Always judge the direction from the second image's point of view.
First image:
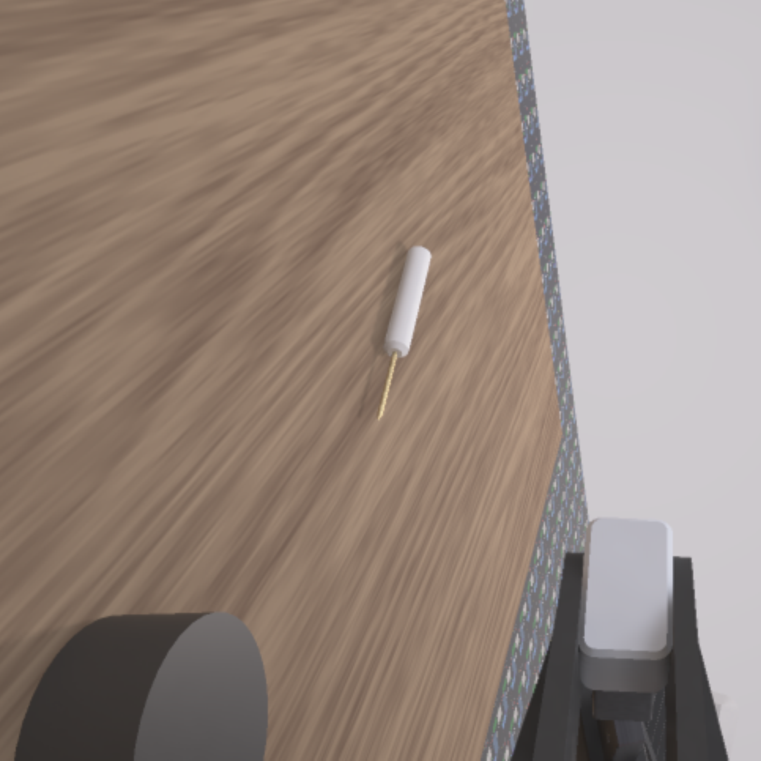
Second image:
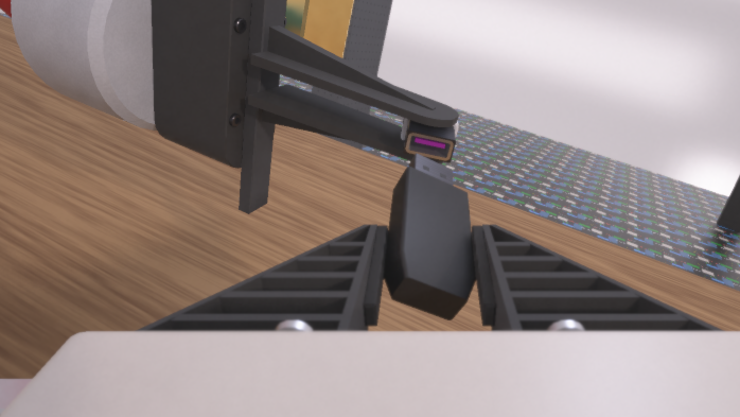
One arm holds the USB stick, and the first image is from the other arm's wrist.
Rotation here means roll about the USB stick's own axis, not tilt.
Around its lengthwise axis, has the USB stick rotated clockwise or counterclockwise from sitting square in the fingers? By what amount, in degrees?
Clockwise, 28 degrees

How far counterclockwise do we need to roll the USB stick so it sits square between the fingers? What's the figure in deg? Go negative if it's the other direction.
28
